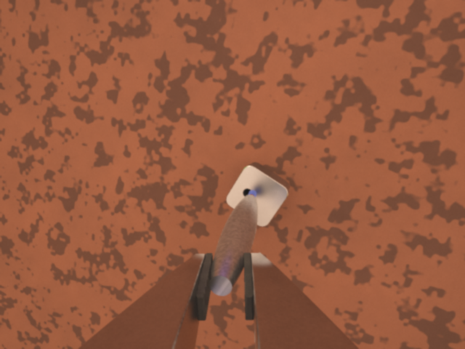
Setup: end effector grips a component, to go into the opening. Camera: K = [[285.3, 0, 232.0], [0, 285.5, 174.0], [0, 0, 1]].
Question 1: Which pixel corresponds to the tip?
(252, 193)
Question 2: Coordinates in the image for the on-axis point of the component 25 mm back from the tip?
(246, 210)
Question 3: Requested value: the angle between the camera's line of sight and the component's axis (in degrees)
20
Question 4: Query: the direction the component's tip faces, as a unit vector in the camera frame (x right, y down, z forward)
[0.18, -0.27, 0.95]
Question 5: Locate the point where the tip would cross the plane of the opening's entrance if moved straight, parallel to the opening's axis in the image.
(252, 193)
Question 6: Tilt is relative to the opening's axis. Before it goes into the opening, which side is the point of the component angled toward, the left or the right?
It's angled toward the left.
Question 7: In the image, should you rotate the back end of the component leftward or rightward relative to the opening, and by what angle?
Leftward, 4°
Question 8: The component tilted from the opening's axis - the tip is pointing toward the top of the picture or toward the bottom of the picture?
Up
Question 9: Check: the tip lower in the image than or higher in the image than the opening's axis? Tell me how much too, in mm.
0.0 mm
